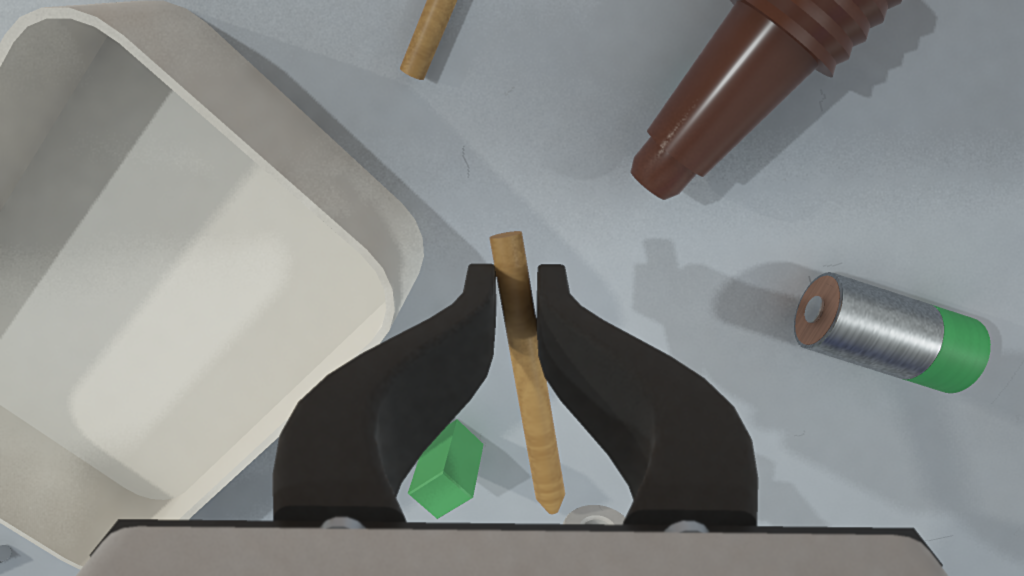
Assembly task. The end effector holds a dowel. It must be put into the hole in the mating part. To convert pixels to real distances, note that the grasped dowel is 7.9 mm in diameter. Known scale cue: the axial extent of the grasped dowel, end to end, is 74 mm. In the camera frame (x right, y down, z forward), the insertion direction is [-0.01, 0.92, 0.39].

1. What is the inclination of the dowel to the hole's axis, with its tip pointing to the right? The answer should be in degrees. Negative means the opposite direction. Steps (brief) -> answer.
Tip at [553, 510]
50 mm back along its center line: [522, 331]
If it were straight, that would be at [559, 341]
The difference has a component of 40.0 px to the left
At about 4.2 px/mm, that's 40.0 / 4.2 = 9.5 mm
Its rear end leans asin(9.5 / 50) = 11° that way, so its tip points to the right
Answer: 11

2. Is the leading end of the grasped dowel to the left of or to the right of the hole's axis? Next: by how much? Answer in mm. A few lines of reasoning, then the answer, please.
Tip at [553, 510], hole at [597, 528]
Gap along the axis ≈ 2.8 mm
Pushed straight in, it lands at [552, 519]
Its miss has a component of 45.7 px to the left
Scale that way ≈ 3.85 px/mm
Offset = 45.7 / 3.85 = 11.9 mm
Answer: 11.9 mm left

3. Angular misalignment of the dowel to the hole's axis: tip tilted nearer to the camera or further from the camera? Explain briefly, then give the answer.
If it were straight, the dowel would be seen about 48° from end-on
It's seen about 57° from end-on
Its rear end leans 57 - 48 = 9° further from the camera, so its tip points nearer to the camera
Answer: nearer

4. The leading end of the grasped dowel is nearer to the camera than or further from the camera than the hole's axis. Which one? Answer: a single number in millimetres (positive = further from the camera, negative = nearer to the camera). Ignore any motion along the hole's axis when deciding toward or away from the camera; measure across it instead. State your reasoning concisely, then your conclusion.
Tip at [553, 510], hole at [597, 528]
Gap along the axis ≈ 2.8 mm
Pushed straight in, it lands at [552, 519]
Its miss has a component of 4.8 px further from the camera
Scale that way ≈ 2.78 px/mm
Offset = 4.8 / 2.78 = 1.7 mm
Answer: 1.7
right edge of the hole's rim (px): [613, 530]
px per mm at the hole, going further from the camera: 2.8
